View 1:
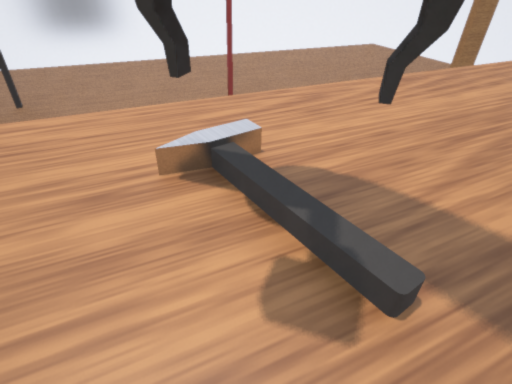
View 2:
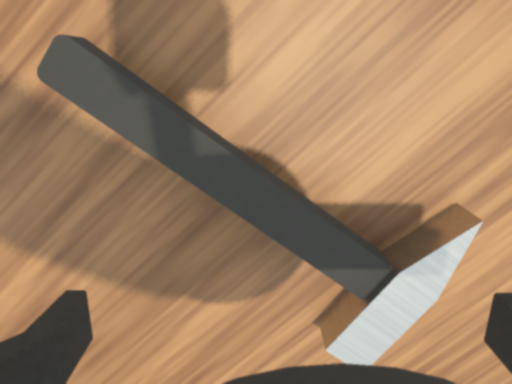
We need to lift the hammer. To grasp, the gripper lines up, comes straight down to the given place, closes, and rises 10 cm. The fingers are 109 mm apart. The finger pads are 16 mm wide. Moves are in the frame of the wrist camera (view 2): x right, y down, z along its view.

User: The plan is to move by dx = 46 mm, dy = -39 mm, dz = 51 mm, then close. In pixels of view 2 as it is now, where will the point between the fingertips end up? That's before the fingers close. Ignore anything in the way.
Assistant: [393, 179]

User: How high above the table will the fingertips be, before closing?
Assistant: 9 mm

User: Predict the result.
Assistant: A finger hits the hammer on the way in.
